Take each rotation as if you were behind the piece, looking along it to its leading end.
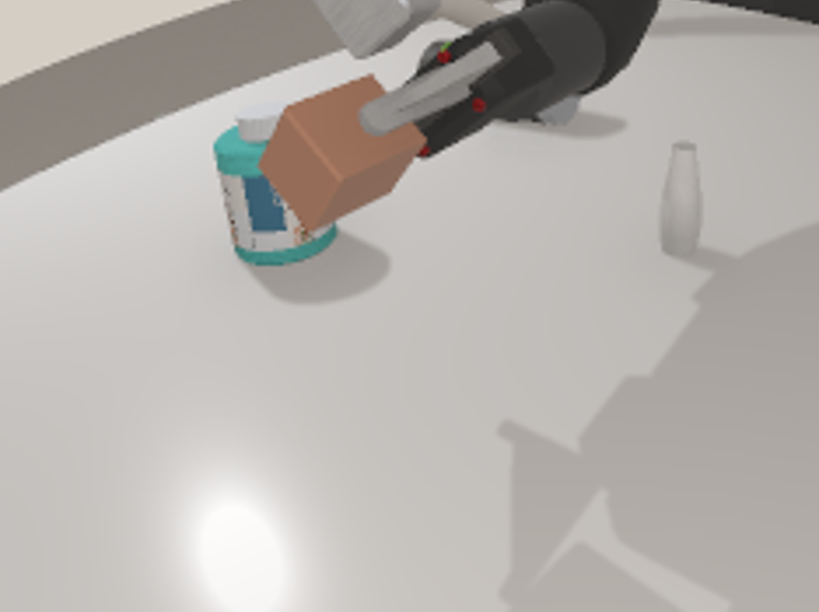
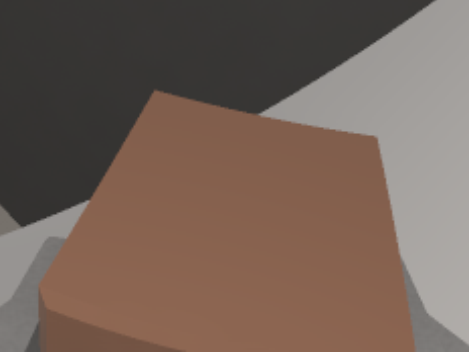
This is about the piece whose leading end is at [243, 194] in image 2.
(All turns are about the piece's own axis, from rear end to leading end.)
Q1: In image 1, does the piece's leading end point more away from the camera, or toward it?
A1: Toward

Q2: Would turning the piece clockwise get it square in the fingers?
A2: No
